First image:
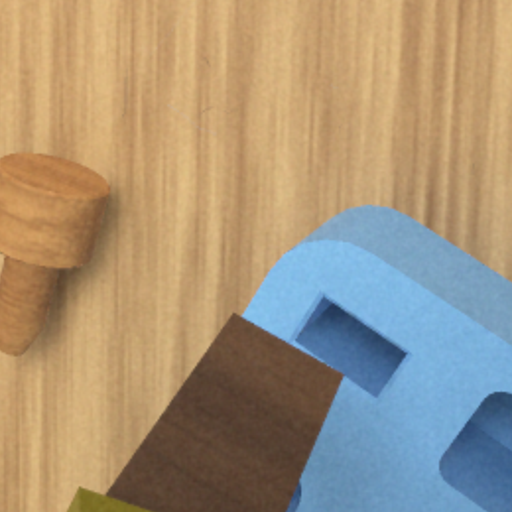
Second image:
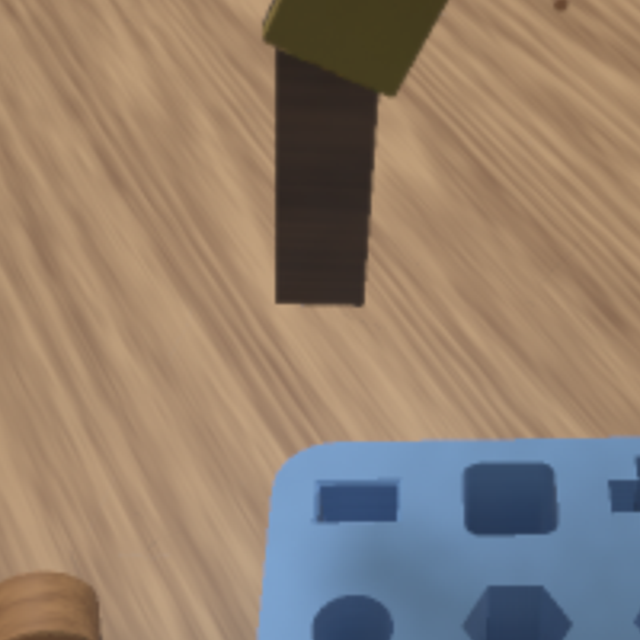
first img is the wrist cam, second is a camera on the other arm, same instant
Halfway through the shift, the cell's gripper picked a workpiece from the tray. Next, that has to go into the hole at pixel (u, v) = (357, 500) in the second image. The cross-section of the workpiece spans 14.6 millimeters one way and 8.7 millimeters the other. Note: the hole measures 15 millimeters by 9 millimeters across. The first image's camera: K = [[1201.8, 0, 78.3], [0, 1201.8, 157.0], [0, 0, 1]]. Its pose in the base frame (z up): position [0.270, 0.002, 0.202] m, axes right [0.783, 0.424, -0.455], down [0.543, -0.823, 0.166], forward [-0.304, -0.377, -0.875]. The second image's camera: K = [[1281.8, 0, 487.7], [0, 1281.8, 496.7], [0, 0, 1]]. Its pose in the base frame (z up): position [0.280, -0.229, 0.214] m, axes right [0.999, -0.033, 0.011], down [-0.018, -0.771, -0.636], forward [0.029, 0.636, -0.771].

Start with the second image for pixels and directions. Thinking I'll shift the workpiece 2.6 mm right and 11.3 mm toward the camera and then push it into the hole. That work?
Not yet. Tilt the workpiece's tail end 6° left and 2° away from the camera, pivoting on its tip. Turn it 4° clockwise, as seen from its tail end. Then make that move, and guide it straight in.
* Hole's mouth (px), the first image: [348, 348]
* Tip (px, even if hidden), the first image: [273, 369]
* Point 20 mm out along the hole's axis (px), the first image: [311, 392]
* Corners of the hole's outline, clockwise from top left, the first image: [321, 297], [406, 355], [375, 400], [293, 342]
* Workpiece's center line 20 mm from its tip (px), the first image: [230, 447]
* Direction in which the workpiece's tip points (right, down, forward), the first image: [0.37, -0.25, 0.89]
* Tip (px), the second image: [319, 289]
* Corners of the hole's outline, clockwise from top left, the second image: [319, 483], [397, 481], [397, 518], [316, 520]
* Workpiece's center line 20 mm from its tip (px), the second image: [322, 195]
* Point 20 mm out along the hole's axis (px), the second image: [350, 429]
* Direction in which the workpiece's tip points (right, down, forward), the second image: [-0.13, 0.61, 0.78]
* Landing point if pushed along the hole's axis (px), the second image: [339, 457]
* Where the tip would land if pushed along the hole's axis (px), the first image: [363, 278]
